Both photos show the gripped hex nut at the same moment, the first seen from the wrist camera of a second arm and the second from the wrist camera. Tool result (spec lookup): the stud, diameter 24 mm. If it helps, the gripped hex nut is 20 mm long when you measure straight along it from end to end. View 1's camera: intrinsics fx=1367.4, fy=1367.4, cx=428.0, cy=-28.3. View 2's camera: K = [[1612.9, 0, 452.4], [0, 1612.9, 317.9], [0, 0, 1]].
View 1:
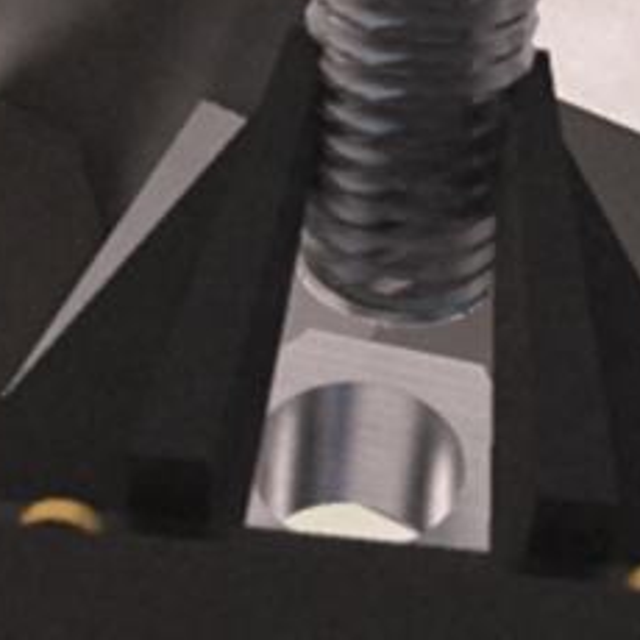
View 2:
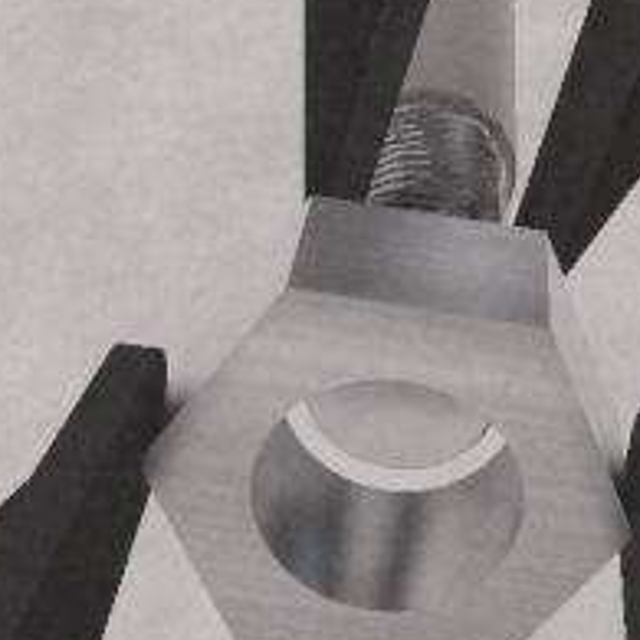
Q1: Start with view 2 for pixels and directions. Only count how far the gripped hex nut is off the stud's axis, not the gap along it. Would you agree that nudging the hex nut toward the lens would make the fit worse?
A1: Yes
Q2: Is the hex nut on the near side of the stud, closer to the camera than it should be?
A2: Yes
